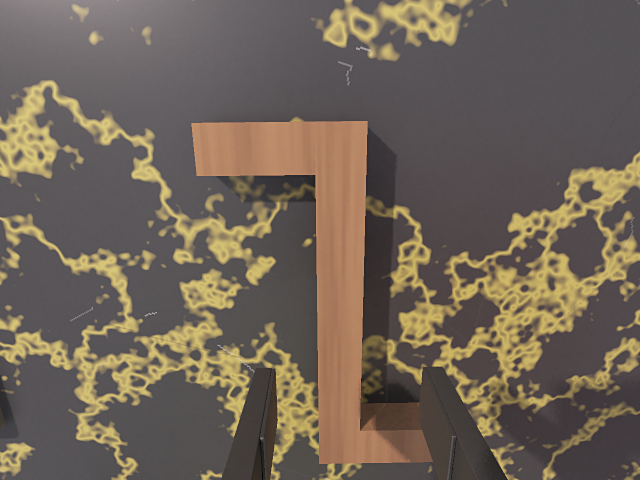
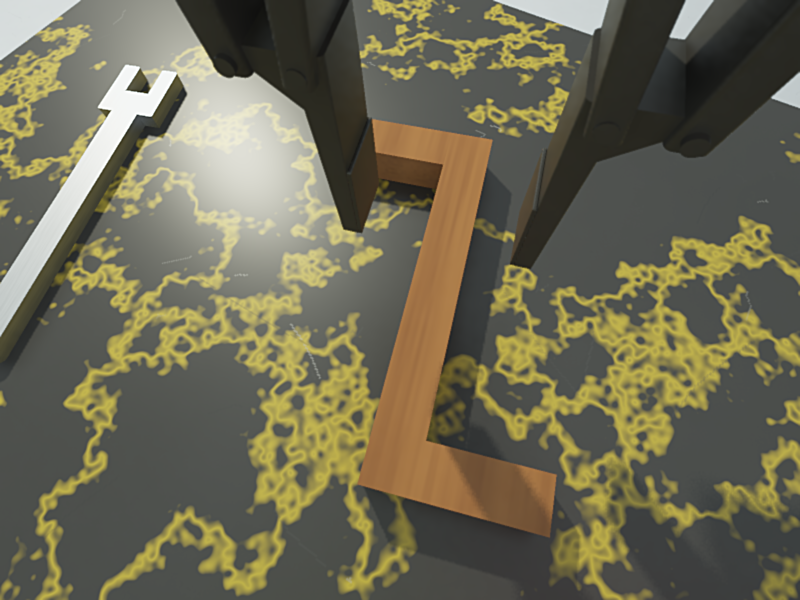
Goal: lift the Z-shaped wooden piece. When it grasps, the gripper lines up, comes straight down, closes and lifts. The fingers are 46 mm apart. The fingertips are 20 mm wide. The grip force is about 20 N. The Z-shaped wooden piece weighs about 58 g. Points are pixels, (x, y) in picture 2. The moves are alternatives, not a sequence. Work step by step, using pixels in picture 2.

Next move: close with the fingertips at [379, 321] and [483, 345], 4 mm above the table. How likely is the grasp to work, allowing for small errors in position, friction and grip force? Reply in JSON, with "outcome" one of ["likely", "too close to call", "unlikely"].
Way in: clear.
The fingers overlap it by 15 mm from their tips.
Width at the pads: 19 mm
Once gripped, the pads press on it head-on.
Weight: about 58 g
Center of mass: [434, 293], 16 mm horizontally from the middle of where it's gripped
The pads can hold that.
Answer: {"outcome": "likely"}

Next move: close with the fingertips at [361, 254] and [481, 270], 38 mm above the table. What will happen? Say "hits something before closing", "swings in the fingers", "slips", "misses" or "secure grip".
Way in: clear.
Between the pads: nothing. They close 19 mm short of it.
Answer: misses
